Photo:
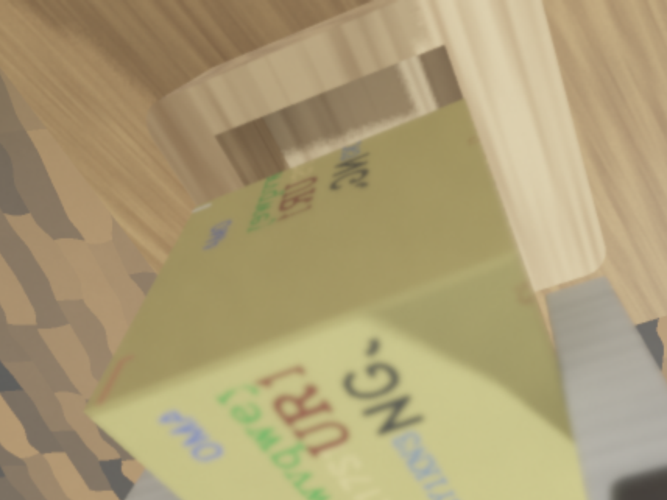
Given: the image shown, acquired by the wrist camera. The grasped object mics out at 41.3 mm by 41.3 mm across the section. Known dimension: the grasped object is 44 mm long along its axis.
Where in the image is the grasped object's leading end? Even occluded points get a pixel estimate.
x=390, y=271

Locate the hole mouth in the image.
x=380, y=207

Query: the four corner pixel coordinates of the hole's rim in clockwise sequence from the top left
x=213, y=135, x=444, y=44, x=524, y=269, x=331, y=331

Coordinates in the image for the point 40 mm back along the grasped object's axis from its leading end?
x=392, y=450

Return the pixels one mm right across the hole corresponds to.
5.6

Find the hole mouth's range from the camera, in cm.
12.1 cm

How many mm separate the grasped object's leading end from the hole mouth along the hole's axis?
20.9 mm

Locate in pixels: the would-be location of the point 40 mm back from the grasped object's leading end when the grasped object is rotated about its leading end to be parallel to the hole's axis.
x=354, y=439

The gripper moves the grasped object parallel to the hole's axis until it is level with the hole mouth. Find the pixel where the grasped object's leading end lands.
x=400, y=220

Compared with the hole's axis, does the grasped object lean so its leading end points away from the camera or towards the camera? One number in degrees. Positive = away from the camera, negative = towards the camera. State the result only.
-1

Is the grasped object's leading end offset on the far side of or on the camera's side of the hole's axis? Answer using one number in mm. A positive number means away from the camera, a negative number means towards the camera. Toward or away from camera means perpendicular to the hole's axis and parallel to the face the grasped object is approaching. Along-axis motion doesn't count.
1.3

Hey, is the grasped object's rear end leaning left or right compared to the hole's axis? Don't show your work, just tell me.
right

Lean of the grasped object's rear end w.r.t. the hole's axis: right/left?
right

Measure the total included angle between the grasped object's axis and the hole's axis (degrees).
6°
